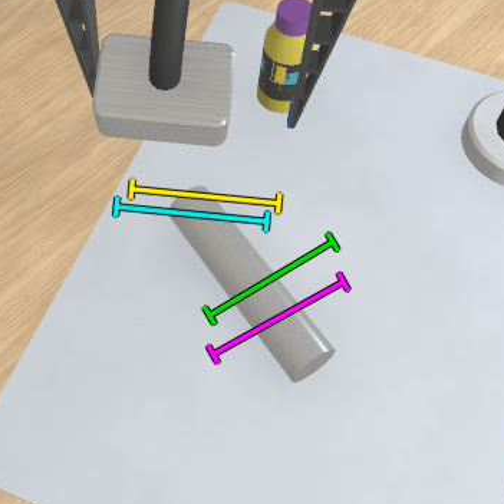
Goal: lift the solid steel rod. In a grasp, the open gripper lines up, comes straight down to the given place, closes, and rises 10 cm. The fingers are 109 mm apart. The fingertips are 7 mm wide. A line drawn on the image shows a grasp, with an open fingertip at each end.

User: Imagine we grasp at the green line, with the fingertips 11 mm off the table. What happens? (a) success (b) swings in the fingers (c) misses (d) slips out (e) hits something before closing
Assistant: a
